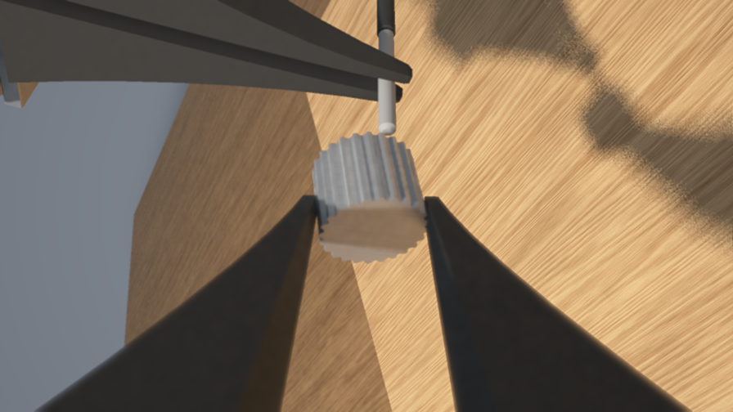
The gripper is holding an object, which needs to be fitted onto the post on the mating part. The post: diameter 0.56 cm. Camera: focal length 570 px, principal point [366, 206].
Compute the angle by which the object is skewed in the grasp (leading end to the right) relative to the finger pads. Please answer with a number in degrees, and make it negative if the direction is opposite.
-8
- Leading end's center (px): [363, 168]
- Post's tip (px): [387, 132]
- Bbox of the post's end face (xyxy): [382, 128, 392, 135]
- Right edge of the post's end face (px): [392, 132]
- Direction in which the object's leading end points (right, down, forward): [-0.13, -0.78, 0.61]
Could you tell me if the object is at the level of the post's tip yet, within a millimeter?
No
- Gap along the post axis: 15.0 mm
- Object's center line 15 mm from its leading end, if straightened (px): [362, 209]
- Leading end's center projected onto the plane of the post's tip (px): [364, 132]
